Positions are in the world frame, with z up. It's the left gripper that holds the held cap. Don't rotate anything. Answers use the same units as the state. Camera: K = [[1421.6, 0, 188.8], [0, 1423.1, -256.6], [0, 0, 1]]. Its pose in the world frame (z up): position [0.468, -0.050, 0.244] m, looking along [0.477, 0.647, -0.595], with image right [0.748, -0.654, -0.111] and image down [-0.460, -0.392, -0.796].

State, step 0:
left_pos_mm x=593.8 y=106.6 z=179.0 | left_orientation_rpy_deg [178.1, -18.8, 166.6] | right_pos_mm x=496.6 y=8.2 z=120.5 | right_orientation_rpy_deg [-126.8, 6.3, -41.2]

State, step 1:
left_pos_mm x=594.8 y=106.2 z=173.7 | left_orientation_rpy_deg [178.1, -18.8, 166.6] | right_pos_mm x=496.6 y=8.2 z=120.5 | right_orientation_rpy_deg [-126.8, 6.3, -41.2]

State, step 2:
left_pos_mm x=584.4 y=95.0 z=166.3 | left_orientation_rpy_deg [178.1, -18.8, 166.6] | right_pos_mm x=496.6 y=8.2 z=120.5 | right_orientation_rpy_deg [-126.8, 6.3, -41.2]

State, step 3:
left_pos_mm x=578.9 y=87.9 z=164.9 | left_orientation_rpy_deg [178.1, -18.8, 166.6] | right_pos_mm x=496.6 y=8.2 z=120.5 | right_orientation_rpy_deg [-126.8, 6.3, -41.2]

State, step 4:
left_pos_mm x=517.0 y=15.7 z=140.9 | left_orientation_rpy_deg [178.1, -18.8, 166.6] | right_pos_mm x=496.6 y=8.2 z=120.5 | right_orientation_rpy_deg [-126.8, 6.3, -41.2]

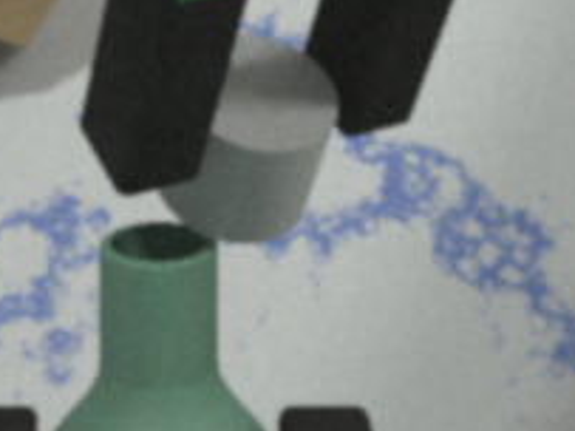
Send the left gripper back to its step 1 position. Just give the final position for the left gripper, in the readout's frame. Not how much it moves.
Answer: x=594.8 y=106.2 z=173.7
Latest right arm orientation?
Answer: [-126.8, 6.3, -41.2]
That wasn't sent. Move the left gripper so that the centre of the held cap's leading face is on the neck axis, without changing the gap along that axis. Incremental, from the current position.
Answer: x=-7.4 y=0.9 z=3.6
